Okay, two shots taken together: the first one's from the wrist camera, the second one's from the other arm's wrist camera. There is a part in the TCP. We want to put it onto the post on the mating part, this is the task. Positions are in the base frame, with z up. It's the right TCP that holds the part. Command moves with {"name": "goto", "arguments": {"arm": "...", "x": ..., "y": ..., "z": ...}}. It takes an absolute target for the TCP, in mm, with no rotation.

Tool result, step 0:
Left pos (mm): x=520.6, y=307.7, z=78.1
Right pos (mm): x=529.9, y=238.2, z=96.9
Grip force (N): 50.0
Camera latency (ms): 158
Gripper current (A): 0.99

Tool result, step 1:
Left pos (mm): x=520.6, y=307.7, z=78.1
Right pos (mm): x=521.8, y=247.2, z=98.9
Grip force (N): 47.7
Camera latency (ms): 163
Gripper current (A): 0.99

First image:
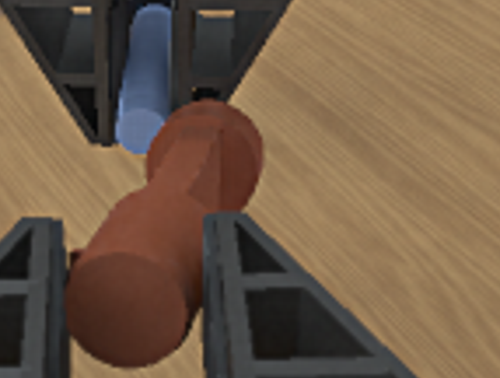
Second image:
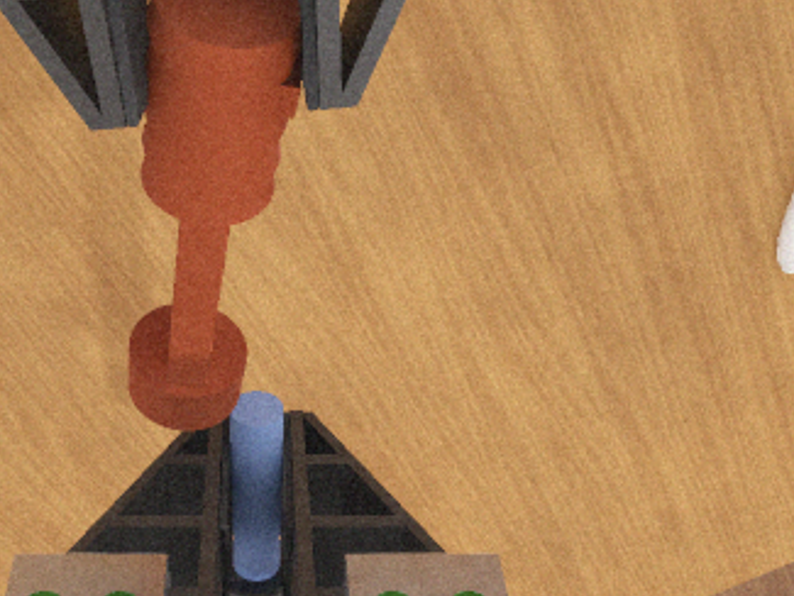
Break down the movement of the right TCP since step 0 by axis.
x=-8.1, y=9.0, z=2.0
